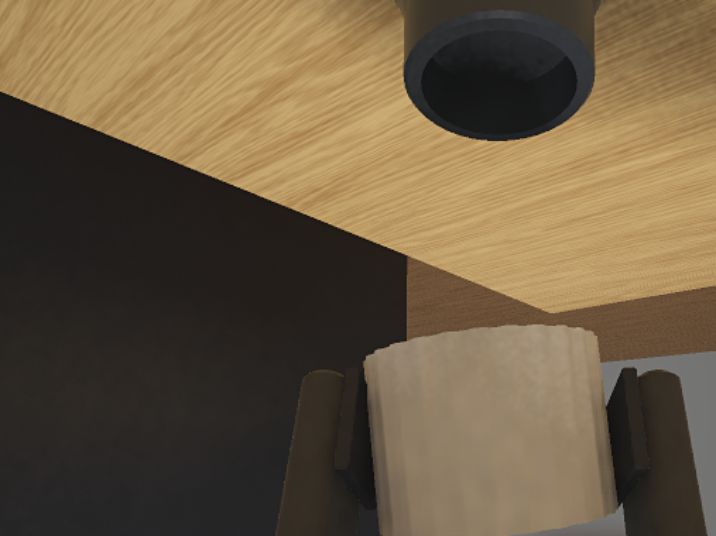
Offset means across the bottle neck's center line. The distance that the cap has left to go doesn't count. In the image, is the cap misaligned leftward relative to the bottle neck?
Yes
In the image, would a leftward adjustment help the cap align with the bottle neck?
No
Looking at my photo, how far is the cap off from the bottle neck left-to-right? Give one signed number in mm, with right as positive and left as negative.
-3.5 mm
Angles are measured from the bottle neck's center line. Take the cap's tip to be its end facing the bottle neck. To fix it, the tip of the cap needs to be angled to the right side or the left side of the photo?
It needs to be angled to the right side.
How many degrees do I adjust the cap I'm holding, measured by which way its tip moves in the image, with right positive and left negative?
6°
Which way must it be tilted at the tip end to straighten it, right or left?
right
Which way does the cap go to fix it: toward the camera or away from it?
Away from the camera, 0.7 mm.
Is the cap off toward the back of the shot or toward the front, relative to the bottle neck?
Toward the front
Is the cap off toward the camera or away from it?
toward
